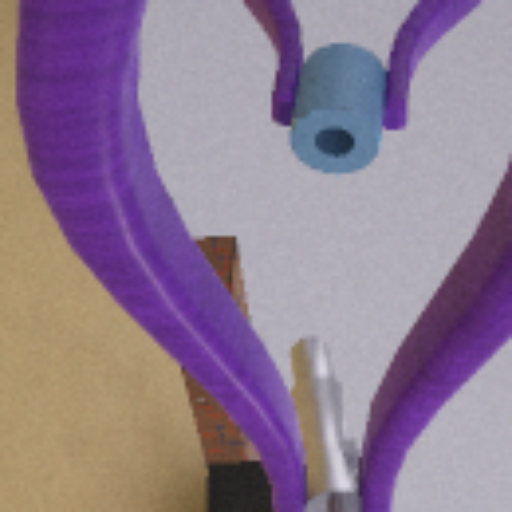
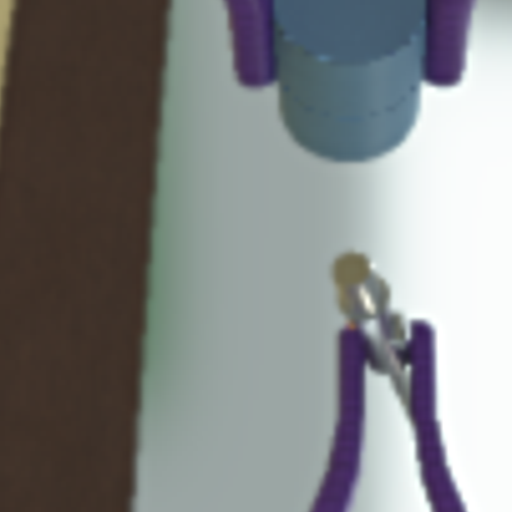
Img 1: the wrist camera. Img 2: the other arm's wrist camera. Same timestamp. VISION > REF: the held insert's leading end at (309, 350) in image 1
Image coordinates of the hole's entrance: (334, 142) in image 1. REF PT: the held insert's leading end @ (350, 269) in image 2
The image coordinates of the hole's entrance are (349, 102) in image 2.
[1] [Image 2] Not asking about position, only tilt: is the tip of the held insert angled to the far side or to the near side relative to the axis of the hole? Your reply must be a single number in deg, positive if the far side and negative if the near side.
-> 3

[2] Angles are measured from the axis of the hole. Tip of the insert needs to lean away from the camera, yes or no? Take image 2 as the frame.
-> No

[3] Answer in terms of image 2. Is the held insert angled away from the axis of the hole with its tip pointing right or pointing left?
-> Left

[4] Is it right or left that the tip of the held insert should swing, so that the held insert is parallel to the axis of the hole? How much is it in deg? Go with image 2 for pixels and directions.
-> 12° right

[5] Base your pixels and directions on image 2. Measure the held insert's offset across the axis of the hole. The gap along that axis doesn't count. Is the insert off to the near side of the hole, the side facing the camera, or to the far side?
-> far

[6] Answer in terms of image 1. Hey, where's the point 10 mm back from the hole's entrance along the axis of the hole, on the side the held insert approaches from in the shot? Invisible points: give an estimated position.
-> (330, 172)

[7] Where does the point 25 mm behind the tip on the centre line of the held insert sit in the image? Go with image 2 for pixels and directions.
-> (379, 331)

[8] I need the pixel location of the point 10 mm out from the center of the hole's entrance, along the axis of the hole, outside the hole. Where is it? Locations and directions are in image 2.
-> (349, 140)

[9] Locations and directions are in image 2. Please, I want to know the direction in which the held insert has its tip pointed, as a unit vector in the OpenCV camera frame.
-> [-0.21, -0.37, -0.91]

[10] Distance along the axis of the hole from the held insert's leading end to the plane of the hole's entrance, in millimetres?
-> 56.5 mm

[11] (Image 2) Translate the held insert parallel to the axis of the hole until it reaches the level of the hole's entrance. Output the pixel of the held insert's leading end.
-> (351, 89)

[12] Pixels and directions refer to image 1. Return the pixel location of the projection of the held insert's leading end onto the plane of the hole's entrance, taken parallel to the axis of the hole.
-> (335, 149)

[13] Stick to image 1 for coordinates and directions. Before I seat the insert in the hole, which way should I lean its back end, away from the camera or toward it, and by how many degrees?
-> Away from the camera, by 4 degrees.

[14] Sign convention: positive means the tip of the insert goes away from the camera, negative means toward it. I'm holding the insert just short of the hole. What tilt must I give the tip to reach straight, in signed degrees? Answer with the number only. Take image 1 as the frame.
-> -4
